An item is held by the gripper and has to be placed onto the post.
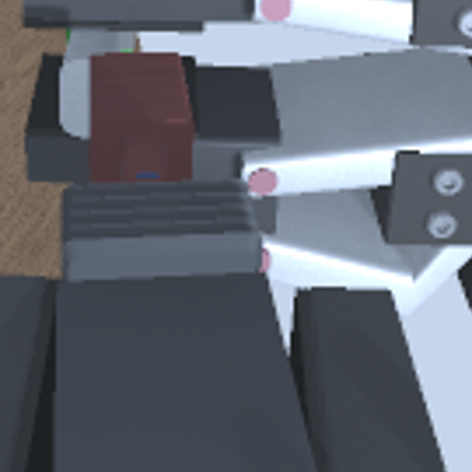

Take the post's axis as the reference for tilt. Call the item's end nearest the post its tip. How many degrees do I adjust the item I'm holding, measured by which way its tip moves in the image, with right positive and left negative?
7.1°
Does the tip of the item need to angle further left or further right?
Further right
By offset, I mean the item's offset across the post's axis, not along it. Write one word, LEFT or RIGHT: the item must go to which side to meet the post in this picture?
LEFT
